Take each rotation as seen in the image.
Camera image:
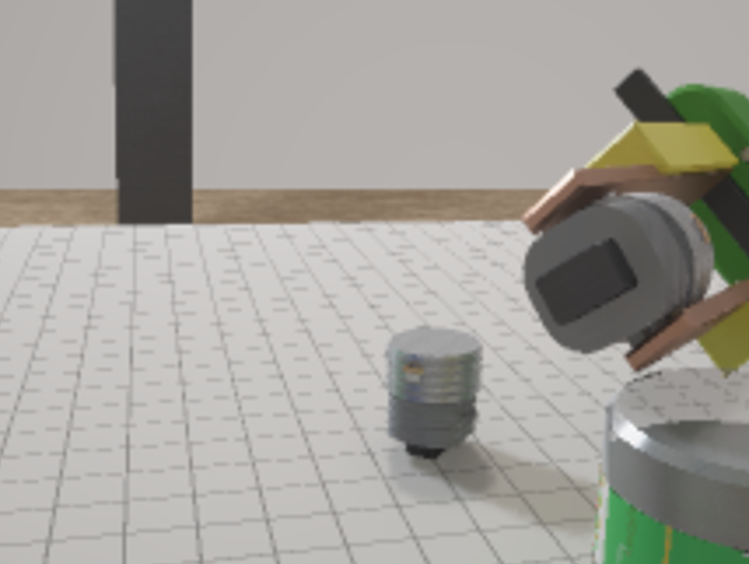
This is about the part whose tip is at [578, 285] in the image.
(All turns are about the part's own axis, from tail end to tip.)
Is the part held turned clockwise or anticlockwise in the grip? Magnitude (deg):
clockwise, 10°
